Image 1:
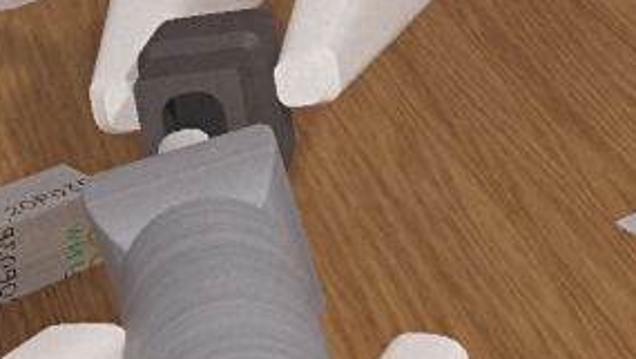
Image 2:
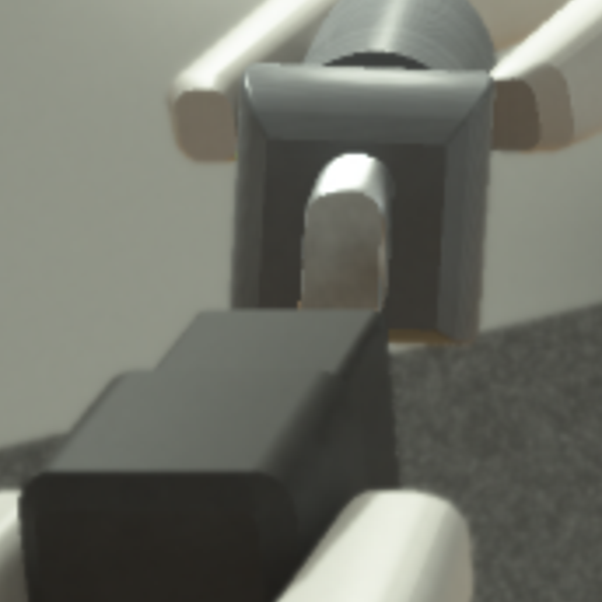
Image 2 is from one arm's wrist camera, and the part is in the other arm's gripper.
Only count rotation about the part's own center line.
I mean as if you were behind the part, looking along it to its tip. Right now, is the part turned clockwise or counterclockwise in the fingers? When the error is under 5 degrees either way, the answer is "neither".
counterclockwise
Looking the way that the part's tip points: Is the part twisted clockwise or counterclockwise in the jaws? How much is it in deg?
counterclockwise, 11 degrees
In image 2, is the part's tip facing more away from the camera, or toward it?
toward
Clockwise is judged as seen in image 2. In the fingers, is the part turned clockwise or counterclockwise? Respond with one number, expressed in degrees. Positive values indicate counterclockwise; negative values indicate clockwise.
-11
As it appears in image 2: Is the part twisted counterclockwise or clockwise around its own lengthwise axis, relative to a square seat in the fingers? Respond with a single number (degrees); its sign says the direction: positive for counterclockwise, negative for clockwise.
-11
